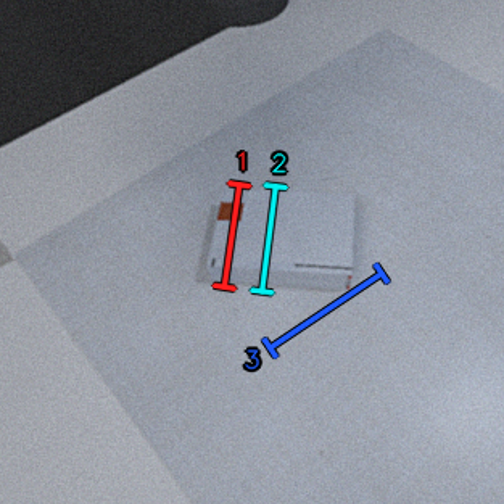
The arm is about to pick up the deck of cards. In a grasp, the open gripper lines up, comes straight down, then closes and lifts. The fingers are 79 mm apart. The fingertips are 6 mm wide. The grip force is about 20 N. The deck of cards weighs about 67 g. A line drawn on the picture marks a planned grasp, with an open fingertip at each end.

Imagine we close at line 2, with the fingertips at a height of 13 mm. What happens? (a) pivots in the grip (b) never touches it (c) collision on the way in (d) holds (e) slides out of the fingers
d
